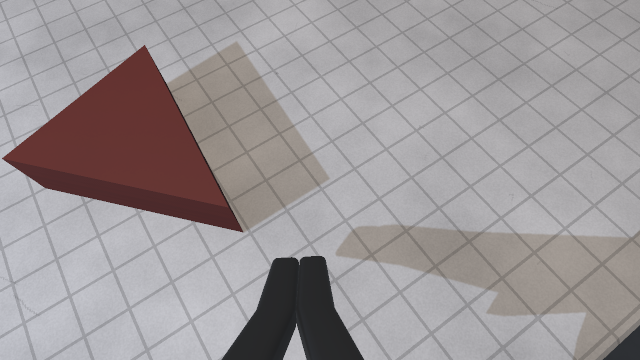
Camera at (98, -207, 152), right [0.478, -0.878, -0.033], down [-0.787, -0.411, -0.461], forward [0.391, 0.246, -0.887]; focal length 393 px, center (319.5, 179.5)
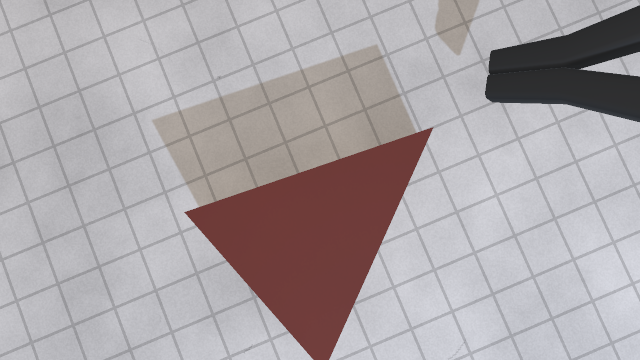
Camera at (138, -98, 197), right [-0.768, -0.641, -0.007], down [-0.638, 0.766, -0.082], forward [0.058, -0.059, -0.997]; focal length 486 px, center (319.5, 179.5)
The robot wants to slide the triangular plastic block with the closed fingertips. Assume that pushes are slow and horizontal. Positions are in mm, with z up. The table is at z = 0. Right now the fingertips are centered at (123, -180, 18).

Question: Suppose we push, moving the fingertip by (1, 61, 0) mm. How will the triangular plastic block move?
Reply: It slides, and turns counterclockwise by about 10° (seen from above).

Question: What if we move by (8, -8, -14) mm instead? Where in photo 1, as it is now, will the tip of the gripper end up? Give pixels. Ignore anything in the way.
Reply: (331, 268)
